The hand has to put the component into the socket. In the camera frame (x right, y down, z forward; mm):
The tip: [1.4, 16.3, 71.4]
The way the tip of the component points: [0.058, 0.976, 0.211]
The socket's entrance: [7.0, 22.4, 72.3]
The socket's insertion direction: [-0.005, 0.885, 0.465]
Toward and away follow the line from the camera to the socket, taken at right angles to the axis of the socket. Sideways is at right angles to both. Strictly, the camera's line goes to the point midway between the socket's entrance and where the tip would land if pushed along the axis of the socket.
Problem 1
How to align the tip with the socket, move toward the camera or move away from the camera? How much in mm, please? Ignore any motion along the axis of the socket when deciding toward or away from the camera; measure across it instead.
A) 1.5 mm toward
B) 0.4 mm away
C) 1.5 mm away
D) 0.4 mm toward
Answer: A

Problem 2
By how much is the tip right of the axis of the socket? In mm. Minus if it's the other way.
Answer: -5.8

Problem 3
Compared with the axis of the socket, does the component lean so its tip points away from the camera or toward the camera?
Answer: toward

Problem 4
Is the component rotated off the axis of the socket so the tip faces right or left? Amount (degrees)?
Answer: 5° right
